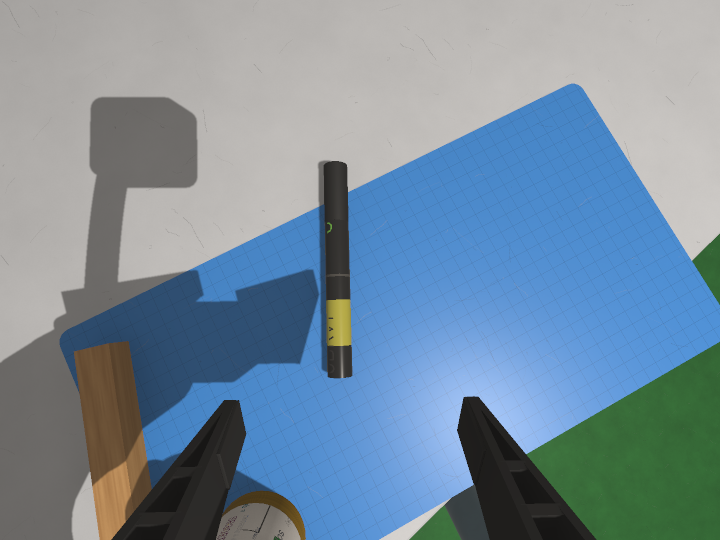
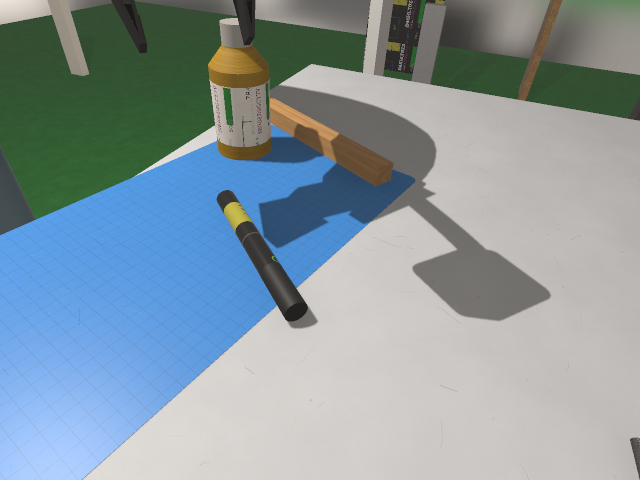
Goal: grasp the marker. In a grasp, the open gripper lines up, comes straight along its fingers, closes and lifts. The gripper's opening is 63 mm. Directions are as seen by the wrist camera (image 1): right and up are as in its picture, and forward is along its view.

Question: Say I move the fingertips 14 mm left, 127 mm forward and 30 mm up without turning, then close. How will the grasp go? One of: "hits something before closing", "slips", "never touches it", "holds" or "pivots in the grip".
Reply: holds

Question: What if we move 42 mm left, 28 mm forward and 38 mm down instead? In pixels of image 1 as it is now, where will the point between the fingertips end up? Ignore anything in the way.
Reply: [241, 487]

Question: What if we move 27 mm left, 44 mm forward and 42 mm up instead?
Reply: [289, 270]
